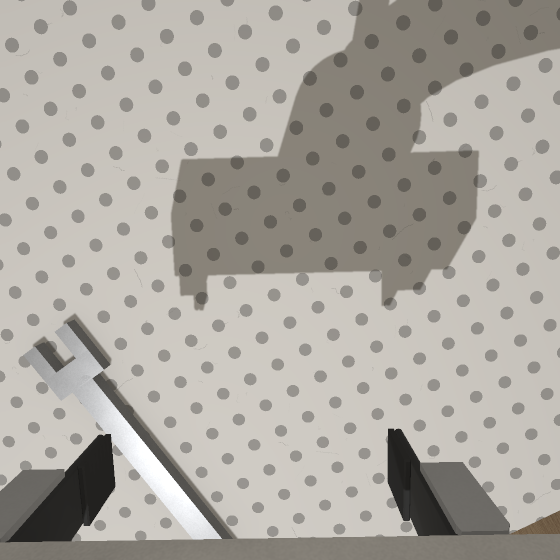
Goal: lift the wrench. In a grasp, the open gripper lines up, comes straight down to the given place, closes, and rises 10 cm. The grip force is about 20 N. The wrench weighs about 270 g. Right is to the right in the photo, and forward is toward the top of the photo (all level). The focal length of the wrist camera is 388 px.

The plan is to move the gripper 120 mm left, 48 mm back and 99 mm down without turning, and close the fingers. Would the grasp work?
Yes.

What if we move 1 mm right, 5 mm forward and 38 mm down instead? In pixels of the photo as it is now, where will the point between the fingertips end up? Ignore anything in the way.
(258, 402)

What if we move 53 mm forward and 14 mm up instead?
(244, 333)

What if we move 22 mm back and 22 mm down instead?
(254, 474)

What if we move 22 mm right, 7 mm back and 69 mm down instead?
(299, 397)
